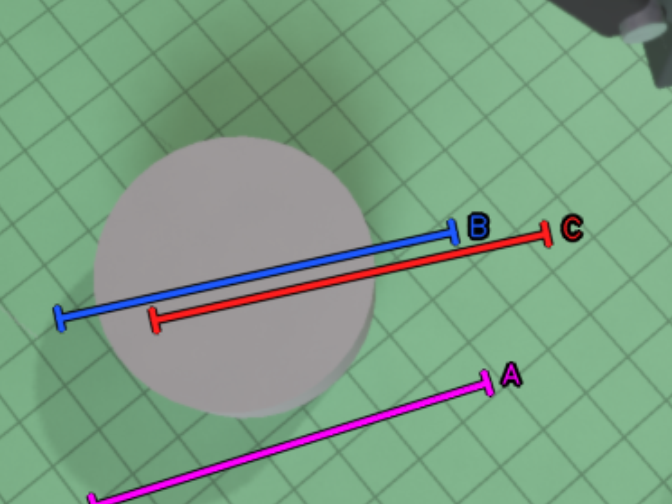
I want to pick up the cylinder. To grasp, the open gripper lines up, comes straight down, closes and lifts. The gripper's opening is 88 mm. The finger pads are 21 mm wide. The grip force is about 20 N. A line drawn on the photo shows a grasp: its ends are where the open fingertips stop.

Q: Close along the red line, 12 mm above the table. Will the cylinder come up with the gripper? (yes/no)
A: no
